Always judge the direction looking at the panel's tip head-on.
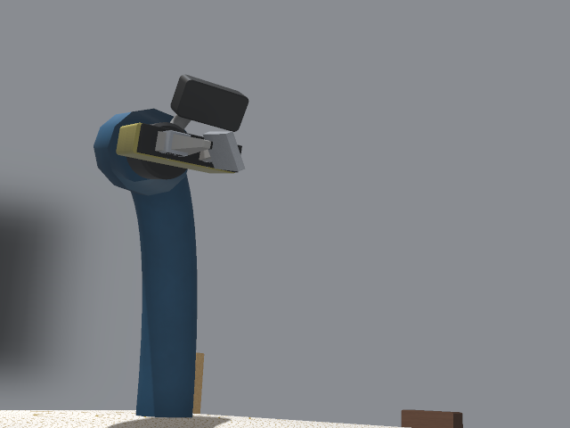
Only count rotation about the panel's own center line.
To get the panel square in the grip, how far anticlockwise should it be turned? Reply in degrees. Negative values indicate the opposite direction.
-32
